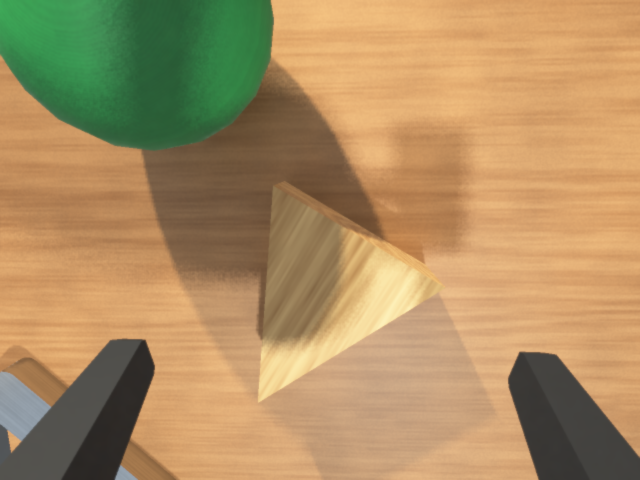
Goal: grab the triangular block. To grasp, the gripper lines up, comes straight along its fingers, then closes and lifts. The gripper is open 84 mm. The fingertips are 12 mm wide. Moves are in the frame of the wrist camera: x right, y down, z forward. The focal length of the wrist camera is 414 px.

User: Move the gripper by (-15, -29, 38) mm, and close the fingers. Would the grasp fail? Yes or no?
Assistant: Yes
